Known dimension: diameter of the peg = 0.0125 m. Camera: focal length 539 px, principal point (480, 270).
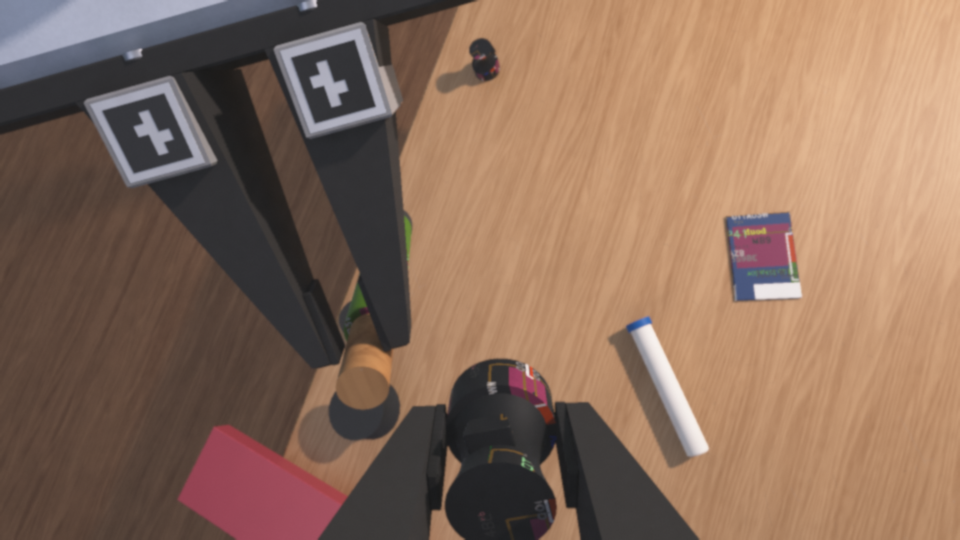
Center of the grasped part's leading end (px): (500, 402)
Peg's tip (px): (362, 388)
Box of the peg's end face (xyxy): [335, 366, 388, 409]
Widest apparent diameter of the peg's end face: 53 px
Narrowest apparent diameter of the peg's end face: 43 px
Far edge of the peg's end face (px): (363, 409)
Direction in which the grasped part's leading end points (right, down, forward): [0.04, -0.35, 0.94]
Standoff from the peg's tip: 8.4 mm
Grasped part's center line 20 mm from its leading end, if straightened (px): (512, 468)
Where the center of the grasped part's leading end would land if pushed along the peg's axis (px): (496, 380)
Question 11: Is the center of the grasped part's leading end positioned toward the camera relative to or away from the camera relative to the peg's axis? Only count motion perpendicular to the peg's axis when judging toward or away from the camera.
Toward
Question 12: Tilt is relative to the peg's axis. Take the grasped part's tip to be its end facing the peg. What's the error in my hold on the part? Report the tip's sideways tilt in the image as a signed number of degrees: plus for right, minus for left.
7°
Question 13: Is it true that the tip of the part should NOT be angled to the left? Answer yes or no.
no
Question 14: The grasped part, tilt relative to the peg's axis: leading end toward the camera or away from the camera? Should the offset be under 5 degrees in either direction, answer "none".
none
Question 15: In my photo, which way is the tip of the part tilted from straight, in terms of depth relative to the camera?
Away from the camera
